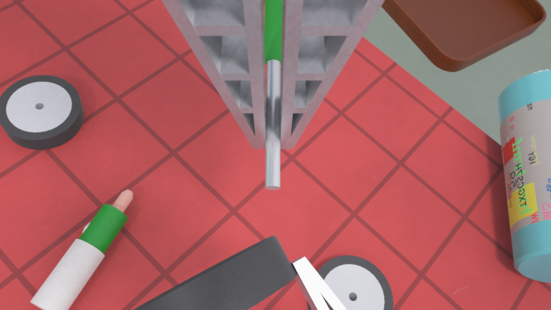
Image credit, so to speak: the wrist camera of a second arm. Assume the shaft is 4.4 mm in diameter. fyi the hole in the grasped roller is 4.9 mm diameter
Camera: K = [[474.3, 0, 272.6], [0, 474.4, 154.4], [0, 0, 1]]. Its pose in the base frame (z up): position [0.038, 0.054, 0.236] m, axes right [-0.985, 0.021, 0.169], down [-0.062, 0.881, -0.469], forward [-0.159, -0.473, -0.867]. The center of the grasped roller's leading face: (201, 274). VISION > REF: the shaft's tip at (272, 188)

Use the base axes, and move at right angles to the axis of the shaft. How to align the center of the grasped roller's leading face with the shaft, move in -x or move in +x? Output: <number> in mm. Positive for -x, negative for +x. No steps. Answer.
18.2
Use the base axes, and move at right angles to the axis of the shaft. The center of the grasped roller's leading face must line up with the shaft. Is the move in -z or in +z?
+z
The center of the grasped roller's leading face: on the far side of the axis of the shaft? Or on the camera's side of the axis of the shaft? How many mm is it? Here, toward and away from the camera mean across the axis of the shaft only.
Far side, 11.7 mm
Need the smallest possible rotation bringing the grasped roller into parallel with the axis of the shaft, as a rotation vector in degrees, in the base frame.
[2, -5, -29]
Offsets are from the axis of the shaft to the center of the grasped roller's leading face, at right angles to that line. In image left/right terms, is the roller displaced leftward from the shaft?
Yes
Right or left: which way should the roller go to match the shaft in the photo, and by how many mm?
Right, 19.4 mm
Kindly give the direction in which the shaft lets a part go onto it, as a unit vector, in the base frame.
[0.00, -0.99, 0.16]
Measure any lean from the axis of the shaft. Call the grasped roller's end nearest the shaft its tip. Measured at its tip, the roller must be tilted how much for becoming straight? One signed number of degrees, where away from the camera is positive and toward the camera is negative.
+6°
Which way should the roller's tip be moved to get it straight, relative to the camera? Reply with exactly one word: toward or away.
away
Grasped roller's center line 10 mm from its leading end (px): (217, 306)
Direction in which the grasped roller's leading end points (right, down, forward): [-0.47, -0.87, 0.17]
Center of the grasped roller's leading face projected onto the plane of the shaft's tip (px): (205, 196)
